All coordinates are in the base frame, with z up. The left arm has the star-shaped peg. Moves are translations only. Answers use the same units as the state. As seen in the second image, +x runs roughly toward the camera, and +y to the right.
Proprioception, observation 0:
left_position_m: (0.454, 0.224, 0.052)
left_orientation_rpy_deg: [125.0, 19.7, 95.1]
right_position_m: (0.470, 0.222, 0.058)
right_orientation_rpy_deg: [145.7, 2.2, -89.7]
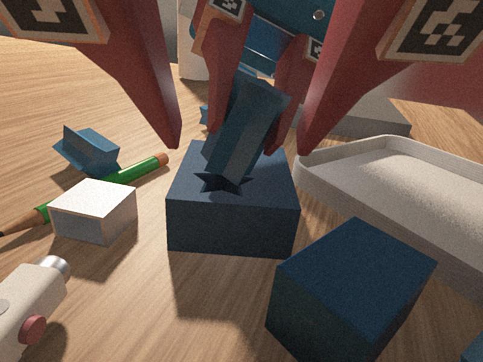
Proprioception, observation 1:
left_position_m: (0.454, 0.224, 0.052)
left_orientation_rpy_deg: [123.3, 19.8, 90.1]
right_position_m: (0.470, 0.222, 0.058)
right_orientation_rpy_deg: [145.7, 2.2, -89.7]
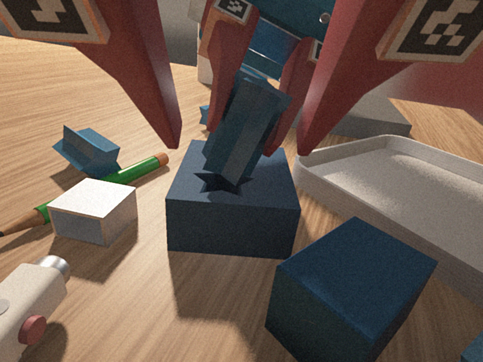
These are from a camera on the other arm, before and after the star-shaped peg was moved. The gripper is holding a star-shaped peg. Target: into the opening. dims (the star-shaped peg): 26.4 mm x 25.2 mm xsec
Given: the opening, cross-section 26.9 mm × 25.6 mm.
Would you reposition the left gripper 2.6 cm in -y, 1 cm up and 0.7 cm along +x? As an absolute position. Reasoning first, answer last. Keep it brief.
Now at (0.454, 0.224, 0.052)
Move by (0.007, -0.026, 0.010)
x: 0.454 + 0.007 = 0.461
y: 0.224 - 0.026 = 0.198
z: 0.052 + 0.010 = 0.062
Answer: (0.461, 0.198, 0.062)
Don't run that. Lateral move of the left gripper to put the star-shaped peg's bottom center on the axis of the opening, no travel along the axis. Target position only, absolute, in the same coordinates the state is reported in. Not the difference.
(0.458, 0.224, 0.052)
